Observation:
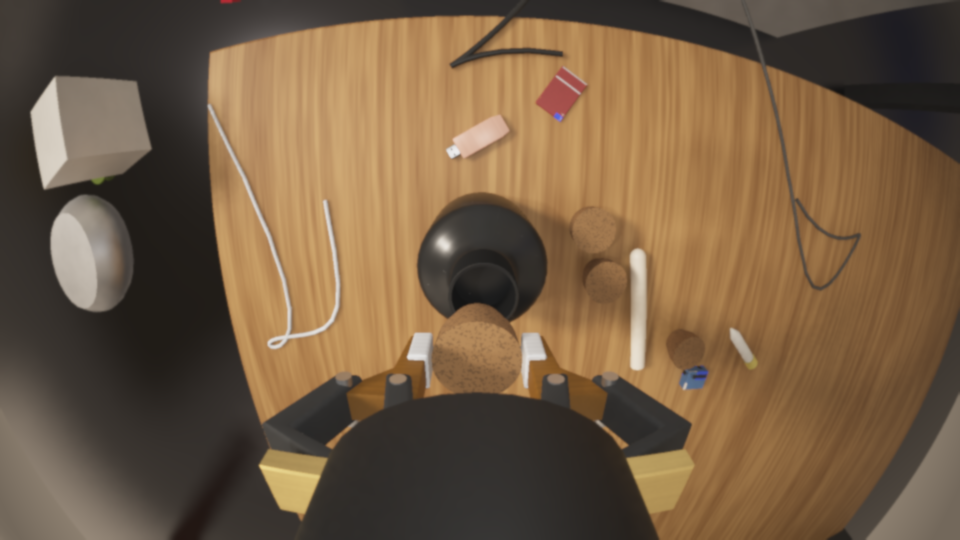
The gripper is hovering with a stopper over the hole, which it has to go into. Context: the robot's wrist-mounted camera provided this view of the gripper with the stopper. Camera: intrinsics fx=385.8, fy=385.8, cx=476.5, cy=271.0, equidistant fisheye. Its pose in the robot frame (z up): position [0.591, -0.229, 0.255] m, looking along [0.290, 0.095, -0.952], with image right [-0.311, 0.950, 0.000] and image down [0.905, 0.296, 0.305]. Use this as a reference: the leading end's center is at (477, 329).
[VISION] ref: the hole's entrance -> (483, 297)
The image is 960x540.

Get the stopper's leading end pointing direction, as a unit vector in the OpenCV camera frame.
[0.01, -0.33, 0.94]

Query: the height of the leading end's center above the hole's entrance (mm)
27.8

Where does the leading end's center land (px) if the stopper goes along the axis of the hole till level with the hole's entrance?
(477, 301)

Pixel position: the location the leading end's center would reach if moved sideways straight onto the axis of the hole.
(484, 324)

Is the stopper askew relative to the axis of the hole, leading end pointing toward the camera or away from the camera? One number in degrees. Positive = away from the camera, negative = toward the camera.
-2

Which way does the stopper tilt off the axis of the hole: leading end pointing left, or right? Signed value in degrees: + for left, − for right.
0

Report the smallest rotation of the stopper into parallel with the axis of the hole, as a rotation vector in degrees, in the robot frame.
[0, -2, 0]

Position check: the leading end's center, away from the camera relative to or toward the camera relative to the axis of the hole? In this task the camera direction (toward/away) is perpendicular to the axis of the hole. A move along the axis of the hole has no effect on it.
Away

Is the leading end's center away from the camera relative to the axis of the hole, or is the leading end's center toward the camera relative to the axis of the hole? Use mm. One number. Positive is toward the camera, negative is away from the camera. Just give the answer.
-1.7

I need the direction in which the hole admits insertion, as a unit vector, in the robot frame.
[0.00, 0.00, -1.00]

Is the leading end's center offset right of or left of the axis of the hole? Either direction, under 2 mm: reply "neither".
Left

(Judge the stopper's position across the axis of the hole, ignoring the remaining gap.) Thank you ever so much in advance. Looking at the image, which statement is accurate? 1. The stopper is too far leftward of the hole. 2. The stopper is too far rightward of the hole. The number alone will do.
1

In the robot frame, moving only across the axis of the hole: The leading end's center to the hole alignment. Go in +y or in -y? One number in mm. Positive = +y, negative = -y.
2.1

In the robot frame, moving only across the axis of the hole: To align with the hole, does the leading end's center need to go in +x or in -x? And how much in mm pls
2.5 mm -x

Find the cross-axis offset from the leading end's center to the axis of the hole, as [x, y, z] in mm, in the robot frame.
[-2.5, 2.1, 0.0]
